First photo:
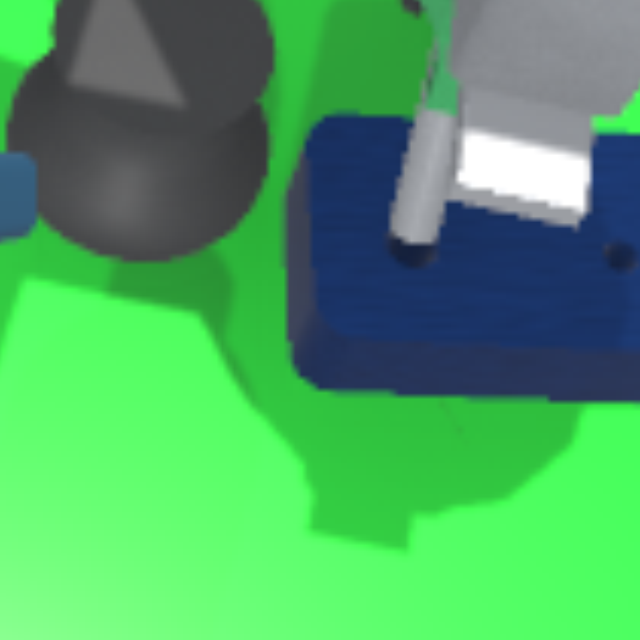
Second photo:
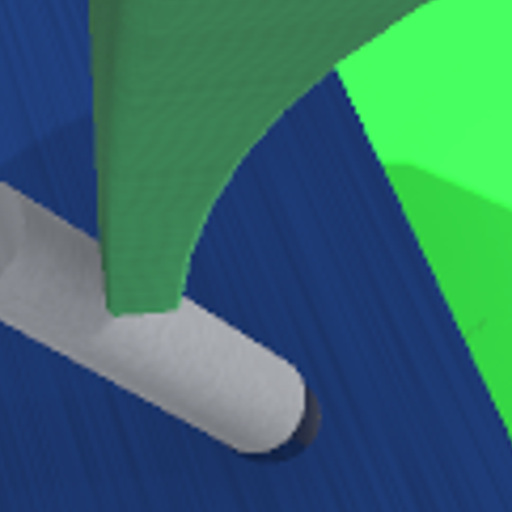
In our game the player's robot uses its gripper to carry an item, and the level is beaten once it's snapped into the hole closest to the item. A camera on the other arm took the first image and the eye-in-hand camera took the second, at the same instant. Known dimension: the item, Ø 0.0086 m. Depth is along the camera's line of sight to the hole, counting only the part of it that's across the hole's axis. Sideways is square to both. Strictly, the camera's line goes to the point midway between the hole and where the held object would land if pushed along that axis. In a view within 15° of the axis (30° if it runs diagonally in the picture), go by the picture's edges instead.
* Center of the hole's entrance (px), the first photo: (411, 244)
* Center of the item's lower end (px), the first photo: (412, 230)
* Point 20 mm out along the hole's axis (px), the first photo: (441, 186)
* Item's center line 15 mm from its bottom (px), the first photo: (432, 154)
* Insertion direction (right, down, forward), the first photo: [-0.04, 0.53, 0.85]
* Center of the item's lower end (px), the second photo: (260, 404)
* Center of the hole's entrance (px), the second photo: (267, 416)
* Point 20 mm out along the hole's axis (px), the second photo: (259, 300)
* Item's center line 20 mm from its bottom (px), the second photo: (130, 328)
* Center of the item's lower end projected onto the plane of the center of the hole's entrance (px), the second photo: (261, 424)
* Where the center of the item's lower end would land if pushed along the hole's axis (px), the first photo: (407, 240)
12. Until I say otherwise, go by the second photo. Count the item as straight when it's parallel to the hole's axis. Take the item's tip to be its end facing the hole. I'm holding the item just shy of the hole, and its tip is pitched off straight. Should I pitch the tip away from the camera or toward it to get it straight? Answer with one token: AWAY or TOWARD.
TOWARD
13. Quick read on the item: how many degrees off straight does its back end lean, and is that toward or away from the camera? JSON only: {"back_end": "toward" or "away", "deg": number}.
{"back_end": "toward", "deg": 6}
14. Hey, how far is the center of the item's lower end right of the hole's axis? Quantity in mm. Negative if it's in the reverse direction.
-0.5
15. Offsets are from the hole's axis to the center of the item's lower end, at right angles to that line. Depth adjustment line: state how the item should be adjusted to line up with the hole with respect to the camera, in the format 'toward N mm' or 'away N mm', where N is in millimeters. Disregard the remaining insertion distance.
away 0.8 mm
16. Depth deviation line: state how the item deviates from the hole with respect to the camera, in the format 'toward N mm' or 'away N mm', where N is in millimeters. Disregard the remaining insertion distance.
toward 0.8 mm
